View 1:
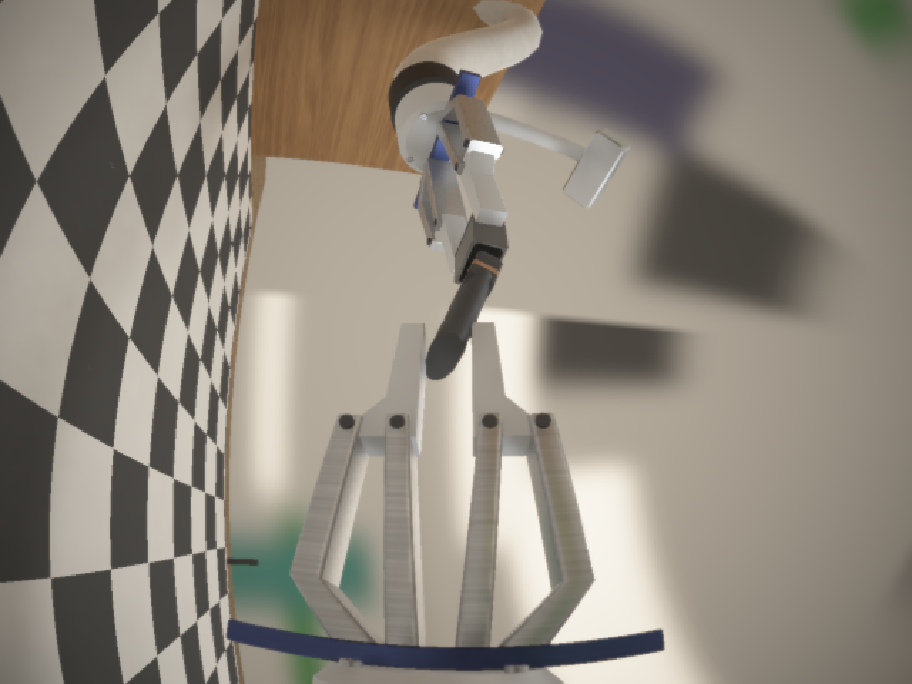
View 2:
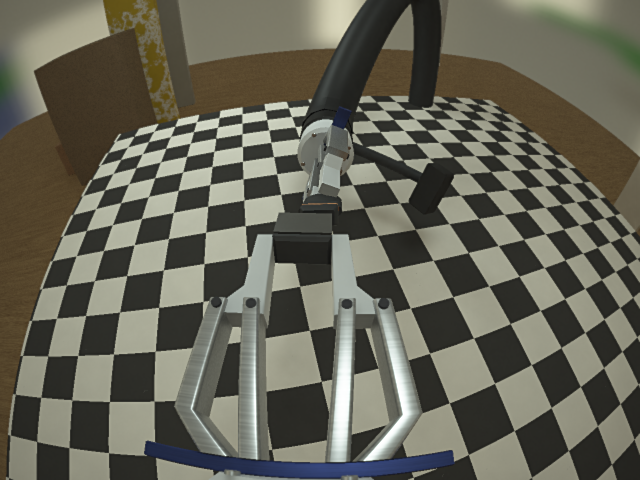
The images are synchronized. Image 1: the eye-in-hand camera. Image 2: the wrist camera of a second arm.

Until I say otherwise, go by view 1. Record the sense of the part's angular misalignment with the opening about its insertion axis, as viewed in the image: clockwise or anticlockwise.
clockwise
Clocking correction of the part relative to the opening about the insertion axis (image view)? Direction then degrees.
CCW 3 deg
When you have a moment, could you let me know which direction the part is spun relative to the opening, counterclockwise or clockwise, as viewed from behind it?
Clockwise
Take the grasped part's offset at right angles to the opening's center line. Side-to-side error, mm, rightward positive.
1.1 mm
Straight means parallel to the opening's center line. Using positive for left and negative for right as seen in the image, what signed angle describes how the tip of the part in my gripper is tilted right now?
-15°
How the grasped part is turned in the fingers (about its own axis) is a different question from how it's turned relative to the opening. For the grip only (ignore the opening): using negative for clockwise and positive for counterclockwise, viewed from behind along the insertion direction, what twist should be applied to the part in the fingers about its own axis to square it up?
24°
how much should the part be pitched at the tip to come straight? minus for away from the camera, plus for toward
+8°
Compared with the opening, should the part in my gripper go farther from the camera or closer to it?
It should go farther from the camera.
